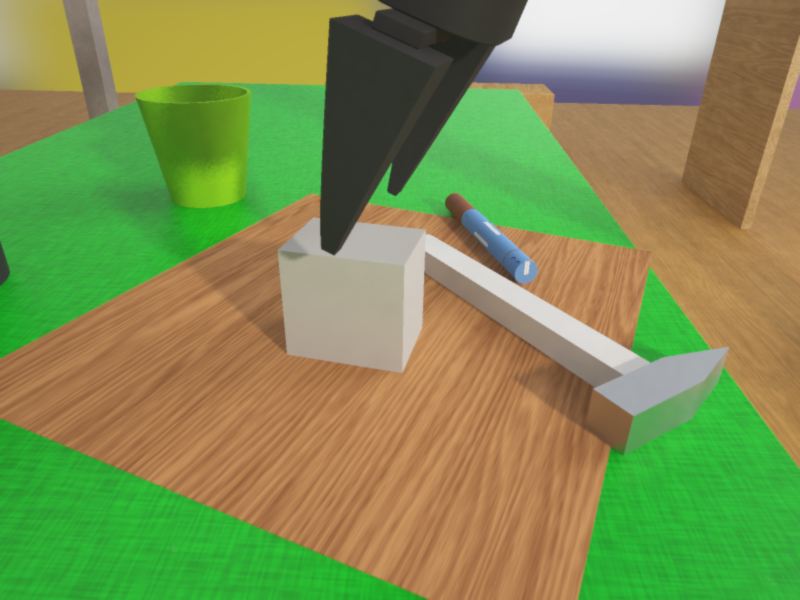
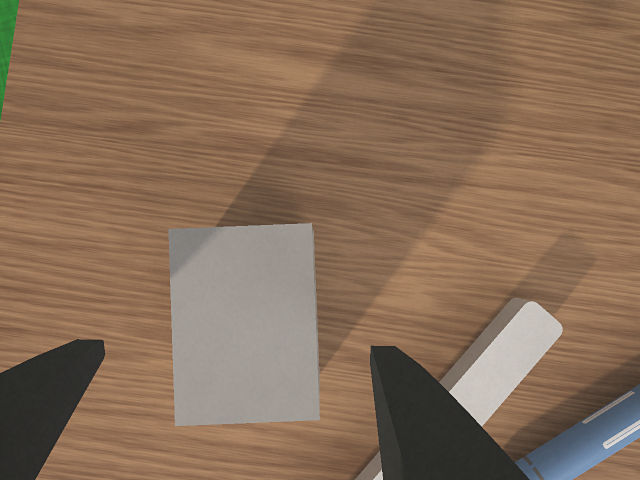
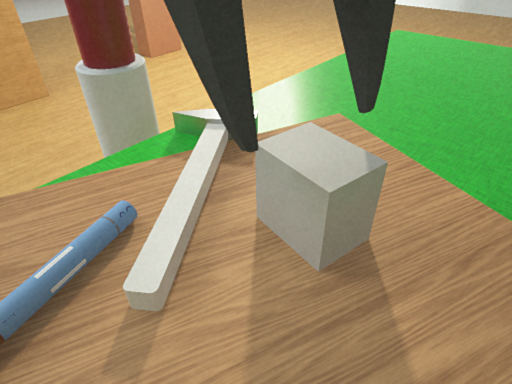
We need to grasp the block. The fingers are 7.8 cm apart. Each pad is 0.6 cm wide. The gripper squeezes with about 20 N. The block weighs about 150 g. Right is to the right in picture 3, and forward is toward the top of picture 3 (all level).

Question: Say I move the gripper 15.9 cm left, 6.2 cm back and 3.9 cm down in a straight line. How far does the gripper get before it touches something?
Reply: About 4.9 cm
